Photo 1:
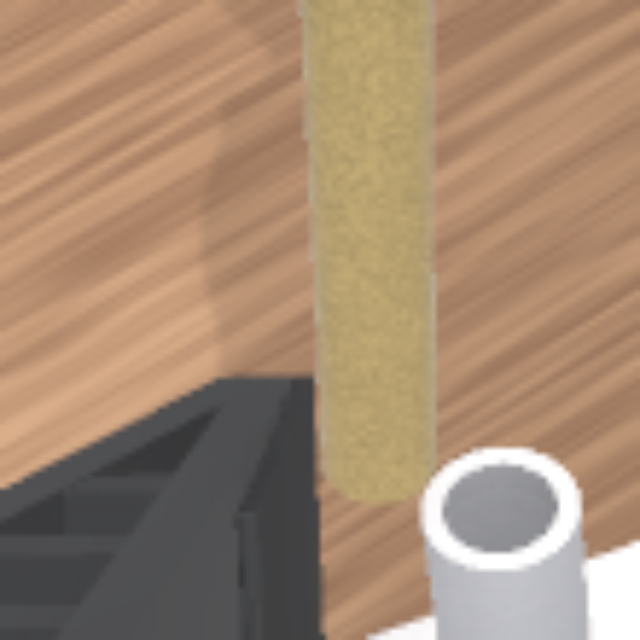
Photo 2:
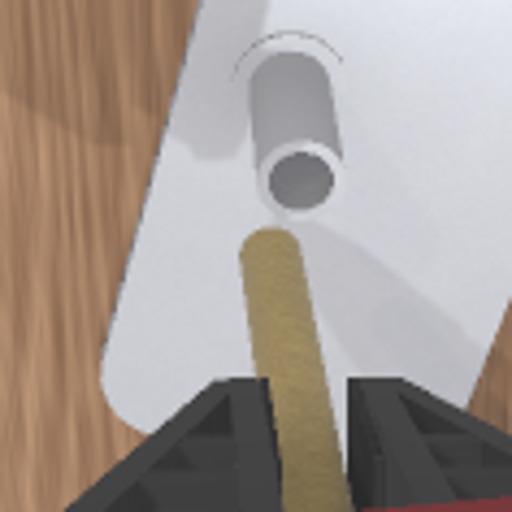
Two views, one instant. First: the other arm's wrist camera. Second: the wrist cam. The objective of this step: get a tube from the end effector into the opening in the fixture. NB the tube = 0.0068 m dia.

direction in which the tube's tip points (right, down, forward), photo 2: [-0.04, -0.51, 0.86]
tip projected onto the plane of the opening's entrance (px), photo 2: [268, 230]
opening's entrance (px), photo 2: [301, 181]
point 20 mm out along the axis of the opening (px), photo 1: [476, 285]
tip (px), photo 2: [270, 255]
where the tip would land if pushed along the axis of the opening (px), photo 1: [388, 521]
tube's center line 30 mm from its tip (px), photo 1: [368, 88]
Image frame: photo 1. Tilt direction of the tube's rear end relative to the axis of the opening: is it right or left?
right
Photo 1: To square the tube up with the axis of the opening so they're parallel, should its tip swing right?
yes
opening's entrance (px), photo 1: [500, 507]
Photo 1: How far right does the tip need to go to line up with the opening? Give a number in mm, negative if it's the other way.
6.9
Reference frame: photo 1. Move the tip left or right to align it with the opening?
right
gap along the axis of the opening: 5.8 mm
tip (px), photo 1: [379, 461]
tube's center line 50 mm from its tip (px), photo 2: [311, 501]
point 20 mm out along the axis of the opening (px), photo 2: [312, 273]
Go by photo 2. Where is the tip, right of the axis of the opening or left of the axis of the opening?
left
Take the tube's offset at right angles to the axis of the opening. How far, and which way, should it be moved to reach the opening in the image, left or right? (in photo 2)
4.2 mm right
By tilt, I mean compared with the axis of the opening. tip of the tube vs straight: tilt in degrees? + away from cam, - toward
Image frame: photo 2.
+4.0°
